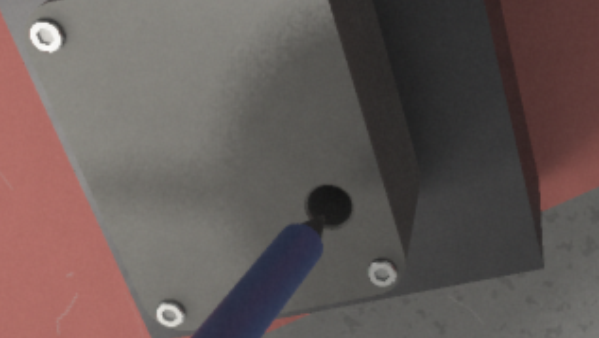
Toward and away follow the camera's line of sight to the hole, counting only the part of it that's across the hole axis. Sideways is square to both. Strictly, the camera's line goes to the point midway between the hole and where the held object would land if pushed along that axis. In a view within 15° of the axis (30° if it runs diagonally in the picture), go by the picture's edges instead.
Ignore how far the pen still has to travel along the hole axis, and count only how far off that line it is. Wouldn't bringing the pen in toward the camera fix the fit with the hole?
No
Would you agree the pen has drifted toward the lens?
Yes
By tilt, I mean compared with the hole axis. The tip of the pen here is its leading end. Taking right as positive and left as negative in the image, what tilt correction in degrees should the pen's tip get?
-9°
